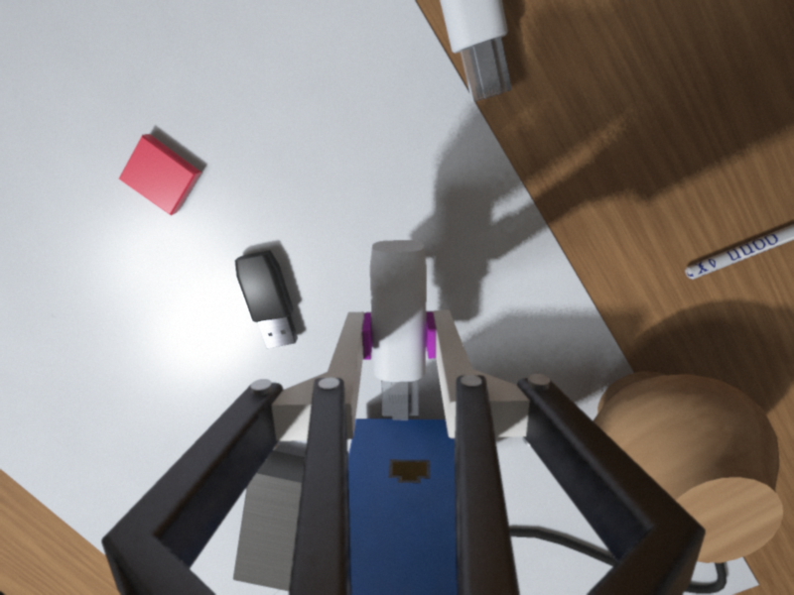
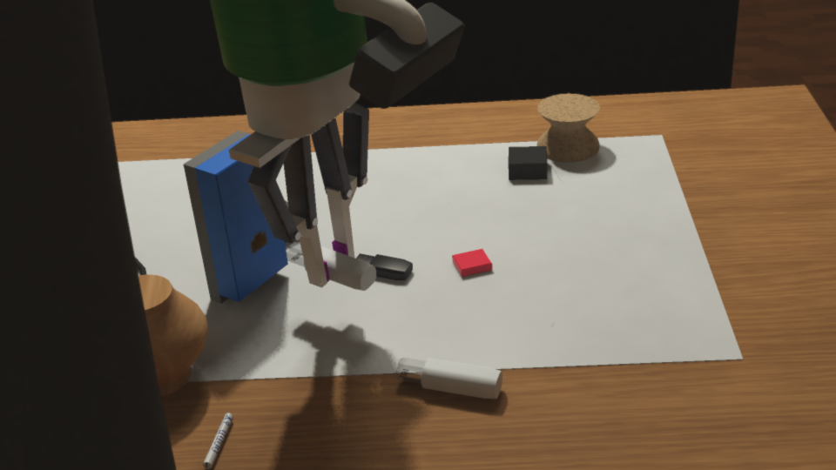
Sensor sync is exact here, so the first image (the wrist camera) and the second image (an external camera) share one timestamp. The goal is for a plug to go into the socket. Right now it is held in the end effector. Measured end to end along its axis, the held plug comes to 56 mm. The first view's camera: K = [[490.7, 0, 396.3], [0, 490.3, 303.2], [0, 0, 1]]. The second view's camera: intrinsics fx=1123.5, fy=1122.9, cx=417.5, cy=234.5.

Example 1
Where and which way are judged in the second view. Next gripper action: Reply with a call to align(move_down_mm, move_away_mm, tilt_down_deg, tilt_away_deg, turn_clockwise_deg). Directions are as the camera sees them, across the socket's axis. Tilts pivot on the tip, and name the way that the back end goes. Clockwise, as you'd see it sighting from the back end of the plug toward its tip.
align(2.0, -2.2, 0, 0, 3)
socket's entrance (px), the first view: (409, 468)
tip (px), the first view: (400, 410)
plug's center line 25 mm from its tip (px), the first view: (399, 342)
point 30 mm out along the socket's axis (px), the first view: (408, 396)
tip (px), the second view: (292, 251)
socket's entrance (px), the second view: (258, 242)
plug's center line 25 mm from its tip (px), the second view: (325, 263)
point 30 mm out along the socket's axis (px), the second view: (297, 256)
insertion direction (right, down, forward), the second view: [-0.82, -0.26, 0.50]
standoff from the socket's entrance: 24.4 mm
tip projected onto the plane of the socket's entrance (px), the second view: (262, 240)
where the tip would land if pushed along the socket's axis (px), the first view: (401, 468)
